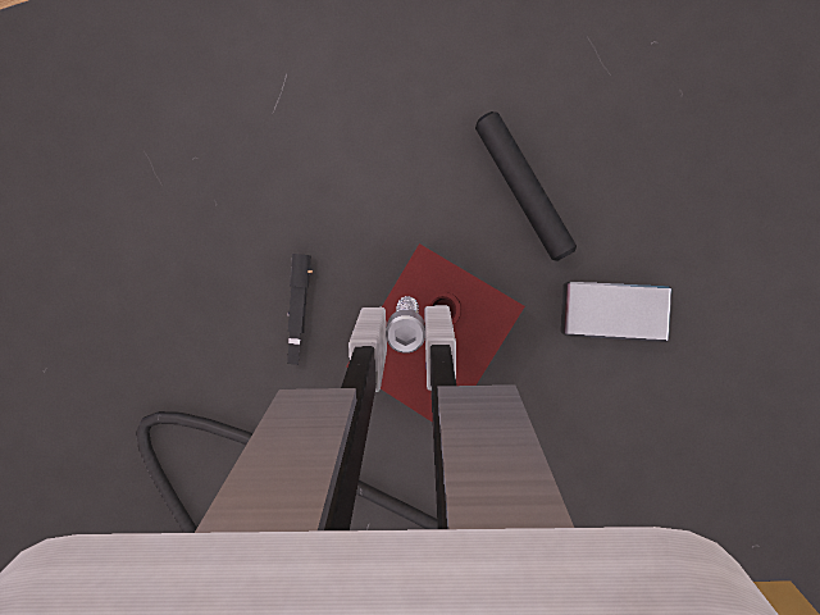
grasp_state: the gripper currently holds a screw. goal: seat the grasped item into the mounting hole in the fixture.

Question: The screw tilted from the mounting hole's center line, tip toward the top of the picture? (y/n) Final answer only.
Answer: Yes
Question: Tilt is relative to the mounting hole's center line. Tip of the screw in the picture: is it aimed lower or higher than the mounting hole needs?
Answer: higher
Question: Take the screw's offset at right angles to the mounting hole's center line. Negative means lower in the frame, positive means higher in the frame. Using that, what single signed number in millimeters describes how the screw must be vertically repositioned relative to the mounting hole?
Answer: -1.5 mm
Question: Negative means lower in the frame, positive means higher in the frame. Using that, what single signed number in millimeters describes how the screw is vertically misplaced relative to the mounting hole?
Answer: +1.5 mm
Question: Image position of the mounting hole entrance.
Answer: (442, 309)
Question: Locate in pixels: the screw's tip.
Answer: (407, 306)
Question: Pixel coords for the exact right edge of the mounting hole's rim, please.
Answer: (454, 309)
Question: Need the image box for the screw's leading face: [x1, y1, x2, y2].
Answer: [397, 296, 418, 316]
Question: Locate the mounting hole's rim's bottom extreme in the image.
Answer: (442, 321)
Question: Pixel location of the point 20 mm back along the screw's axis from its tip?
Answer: (406, 324)
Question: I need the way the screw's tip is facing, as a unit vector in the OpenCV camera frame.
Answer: [0.02, -0.29, 0.96]
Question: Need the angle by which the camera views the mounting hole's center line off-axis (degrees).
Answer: 5°
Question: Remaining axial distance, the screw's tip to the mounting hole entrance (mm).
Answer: Hard to tell when looking along the axis: roughly 9 to 31 mm. A look from the side would help.
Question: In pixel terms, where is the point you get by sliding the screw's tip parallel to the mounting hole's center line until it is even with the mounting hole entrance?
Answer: (415, 306)
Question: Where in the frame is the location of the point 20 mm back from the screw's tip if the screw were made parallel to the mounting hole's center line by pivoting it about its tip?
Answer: (397, 306)
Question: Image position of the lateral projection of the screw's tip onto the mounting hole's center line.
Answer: (438, 310)
